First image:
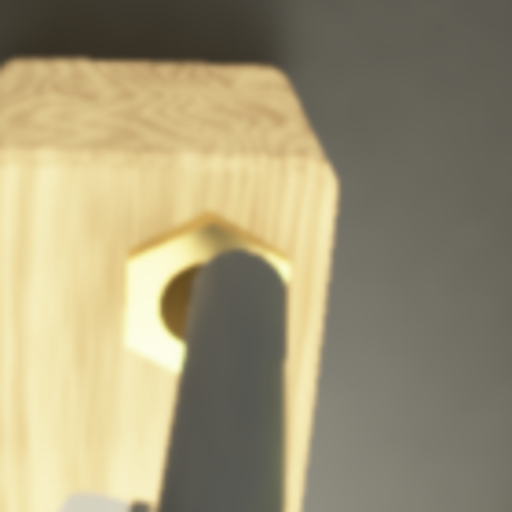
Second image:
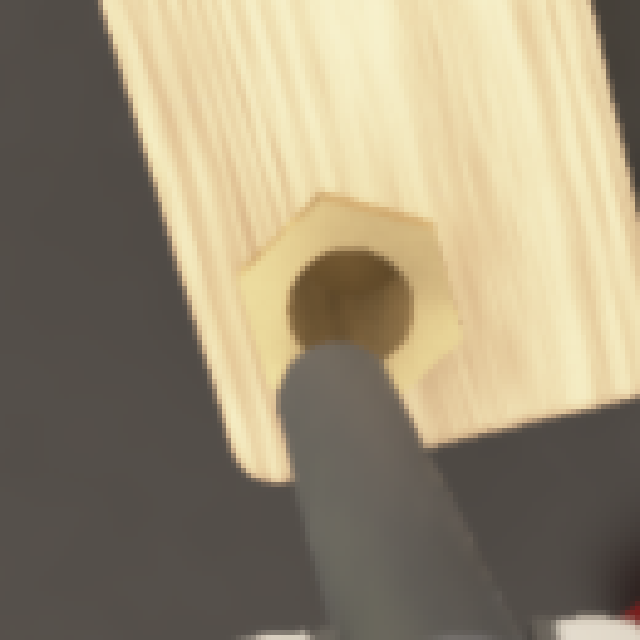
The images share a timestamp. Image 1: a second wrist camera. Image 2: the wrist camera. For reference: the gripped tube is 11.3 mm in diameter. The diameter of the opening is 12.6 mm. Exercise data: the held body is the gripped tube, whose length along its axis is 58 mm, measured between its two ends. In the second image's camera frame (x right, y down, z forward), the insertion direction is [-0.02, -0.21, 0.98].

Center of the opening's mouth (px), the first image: [206, 305]
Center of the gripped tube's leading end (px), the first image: [240, 292]
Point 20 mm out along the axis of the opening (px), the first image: [221, 389]
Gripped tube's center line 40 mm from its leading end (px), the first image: [222, 490]
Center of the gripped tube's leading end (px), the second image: [335, 399]
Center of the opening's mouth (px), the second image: [350, 309]
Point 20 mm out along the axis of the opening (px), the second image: [348, 381]
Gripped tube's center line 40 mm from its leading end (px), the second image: [406, 591]
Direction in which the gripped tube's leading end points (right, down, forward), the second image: [-0.16, -0.17, 0.97]
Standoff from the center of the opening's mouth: 7.8 mm
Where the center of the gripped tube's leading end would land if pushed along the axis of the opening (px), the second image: [336, 371]
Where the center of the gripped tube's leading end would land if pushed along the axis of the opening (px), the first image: [233, 264]
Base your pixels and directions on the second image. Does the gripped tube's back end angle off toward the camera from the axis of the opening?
Yes
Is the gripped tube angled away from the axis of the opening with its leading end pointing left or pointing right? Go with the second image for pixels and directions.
Left
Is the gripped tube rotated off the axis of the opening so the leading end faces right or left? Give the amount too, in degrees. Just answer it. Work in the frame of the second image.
Left, 8 degrees
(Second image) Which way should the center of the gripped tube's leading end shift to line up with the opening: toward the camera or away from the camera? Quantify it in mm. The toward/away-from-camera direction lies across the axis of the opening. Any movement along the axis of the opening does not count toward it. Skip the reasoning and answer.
Toward, 6.5 mm
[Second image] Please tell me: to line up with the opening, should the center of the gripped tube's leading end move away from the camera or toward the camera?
Toward
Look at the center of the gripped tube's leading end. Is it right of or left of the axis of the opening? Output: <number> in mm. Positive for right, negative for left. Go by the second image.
-1.1
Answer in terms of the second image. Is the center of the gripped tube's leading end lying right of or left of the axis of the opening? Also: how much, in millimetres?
Left, 1.1 mm
